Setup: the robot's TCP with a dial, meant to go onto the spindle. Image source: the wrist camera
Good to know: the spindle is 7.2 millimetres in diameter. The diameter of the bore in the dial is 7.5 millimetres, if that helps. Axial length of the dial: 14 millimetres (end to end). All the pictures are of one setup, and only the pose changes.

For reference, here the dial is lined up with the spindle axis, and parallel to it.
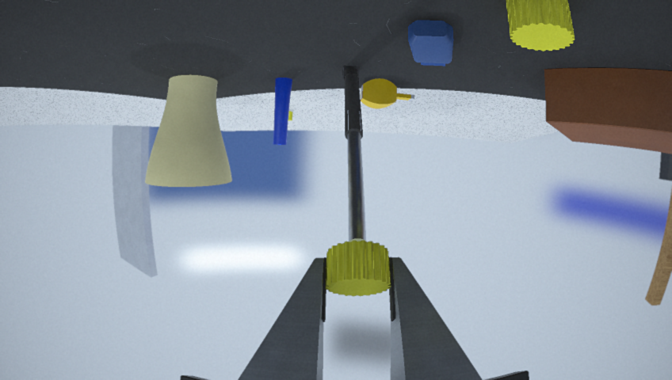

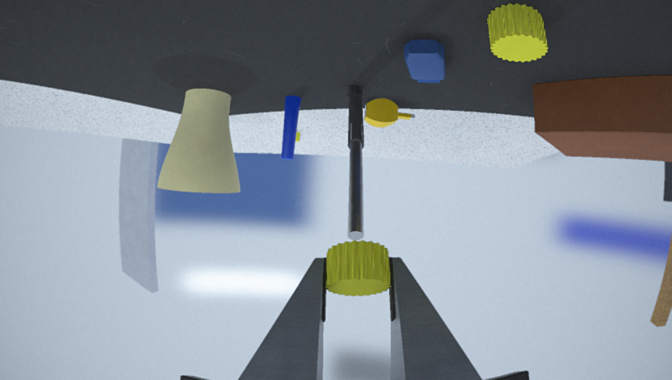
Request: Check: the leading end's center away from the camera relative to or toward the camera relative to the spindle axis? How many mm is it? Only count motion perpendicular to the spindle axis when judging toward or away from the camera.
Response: toward, 6.3 mm

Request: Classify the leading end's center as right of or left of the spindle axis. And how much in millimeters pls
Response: right, 0.9 mm

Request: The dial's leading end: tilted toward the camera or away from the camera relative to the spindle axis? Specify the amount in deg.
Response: toward, 6°

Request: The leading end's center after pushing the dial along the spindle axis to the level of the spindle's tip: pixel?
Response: [357, 227]

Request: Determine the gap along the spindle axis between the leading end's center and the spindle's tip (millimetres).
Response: 12.2 mm
